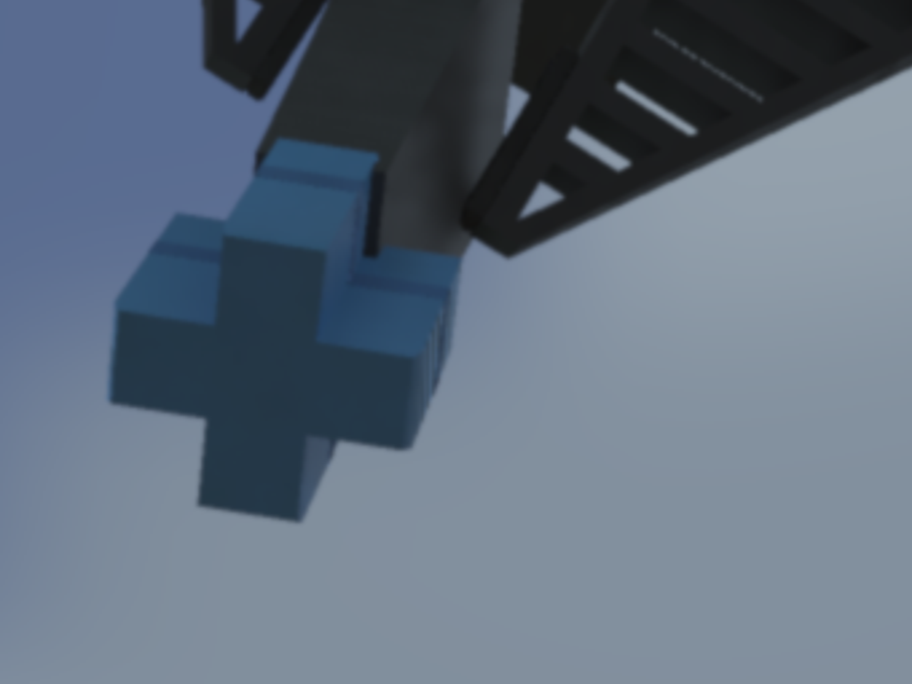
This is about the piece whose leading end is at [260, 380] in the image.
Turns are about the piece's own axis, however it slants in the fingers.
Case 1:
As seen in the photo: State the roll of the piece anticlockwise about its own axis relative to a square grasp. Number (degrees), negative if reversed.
+25
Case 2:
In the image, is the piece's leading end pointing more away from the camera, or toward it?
Toward
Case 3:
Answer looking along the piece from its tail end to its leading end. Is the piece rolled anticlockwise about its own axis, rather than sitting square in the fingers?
No
